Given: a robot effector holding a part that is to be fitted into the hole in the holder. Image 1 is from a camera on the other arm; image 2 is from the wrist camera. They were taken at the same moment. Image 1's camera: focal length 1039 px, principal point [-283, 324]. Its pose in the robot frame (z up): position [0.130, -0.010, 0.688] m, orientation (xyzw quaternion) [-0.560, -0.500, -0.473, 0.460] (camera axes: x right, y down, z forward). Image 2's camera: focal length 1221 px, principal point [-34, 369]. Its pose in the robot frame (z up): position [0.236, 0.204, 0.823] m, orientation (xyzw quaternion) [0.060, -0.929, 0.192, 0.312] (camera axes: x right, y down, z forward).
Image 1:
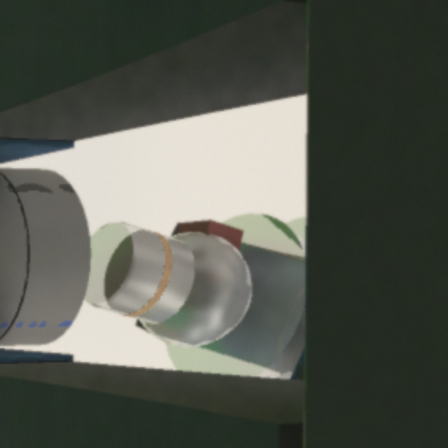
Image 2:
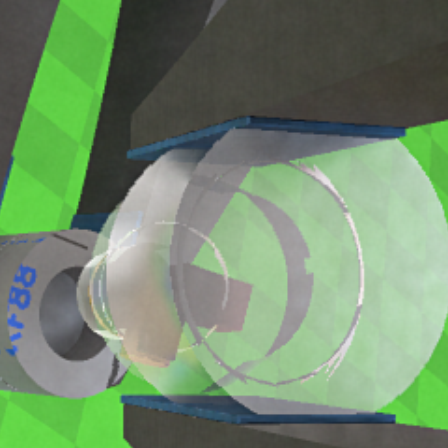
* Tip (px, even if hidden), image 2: [116, 295]

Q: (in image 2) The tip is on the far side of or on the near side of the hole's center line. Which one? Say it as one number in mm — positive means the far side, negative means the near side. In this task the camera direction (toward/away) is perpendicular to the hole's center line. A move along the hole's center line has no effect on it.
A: -0.1
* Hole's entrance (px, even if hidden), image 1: [37, 257]

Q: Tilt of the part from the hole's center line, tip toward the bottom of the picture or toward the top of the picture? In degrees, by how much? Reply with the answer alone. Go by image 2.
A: Down, 3°

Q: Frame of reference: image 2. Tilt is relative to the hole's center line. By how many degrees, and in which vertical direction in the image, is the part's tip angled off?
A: 3° down

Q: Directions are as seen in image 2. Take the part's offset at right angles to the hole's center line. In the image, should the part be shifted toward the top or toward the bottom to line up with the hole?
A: Toward the bottom
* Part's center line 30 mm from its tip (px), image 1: [280, 316]
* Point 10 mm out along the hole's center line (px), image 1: [102, 257]
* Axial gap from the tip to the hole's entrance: 8.4 mm
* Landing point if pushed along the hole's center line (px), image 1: [47, 263]
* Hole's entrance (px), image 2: [78, 314]
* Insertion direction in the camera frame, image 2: [-0.52, -0.05, 0.86]
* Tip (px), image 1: [103, 263]

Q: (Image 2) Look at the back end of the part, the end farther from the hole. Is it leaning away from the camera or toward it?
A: Toward it

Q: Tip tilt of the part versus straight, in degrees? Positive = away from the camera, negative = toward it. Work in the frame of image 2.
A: +14°
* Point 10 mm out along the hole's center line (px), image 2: [124, 314]
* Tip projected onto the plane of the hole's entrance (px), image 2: [78, 295]
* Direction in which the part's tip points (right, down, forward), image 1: [-0.93, -0.23, -0.28]

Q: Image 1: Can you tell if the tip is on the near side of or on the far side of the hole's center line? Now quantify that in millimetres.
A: Near side, 2.4 mm

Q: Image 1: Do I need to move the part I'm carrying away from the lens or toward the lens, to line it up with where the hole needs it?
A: I need to move it away from the lens.
